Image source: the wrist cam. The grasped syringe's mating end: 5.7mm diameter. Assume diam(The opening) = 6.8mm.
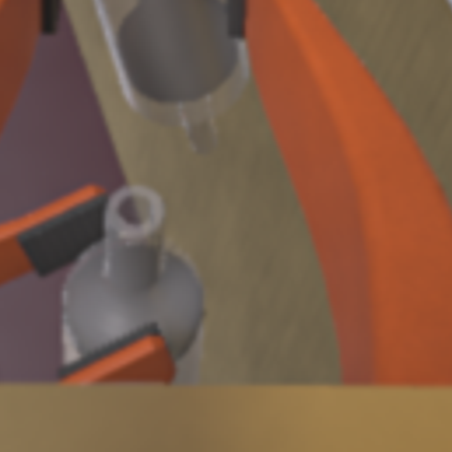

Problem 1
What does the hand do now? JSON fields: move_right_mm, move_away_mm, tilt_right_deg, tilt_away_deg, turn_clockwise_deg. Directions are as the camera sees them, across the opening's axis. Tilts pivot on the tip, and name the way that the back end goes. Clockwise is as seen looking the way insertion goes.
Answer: {"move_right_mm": -12.2, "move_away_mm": 0.5, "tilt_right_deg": 12, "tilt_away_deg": 3, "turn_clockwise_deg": 0}
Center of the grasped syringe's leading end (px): [205, 144]
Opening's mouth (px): [135, 209]
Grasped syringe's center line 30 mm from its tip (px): [176, 36]
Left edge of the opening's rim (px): [117, 209]
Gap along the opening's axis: 20.7 mm
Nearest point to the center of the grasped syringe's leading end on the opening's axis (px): [137, 139]
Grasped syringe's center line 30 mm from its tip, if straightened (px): [213, 27]
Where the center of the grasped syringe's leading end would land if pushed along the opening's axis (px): [199, 214]
